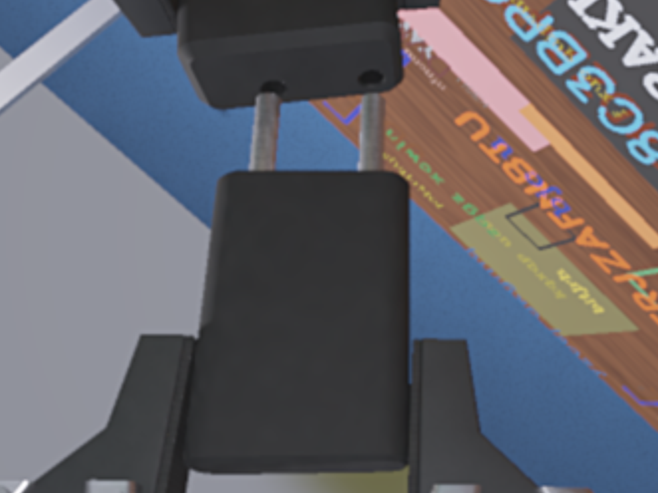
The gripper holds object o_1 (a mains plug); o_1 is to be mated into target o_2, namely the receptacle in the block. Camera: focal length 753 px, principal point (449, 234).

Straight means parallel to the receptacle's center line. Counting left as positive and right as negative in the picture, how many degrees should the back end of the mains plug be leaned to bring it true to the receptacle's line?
-7°
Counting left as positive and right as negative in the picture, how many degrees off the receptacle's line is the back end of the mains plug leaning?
7°
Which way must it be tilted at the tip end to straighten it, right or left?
left
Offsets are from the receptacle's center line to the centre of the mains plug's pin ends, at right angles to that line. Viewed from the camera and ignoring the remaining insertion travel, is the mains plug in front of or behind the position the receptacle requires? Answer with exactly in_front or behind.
in_front
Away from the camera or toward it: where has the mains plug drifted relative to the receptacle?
Toward it
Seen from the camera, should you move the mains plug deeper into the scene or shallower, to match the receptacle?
Deeper
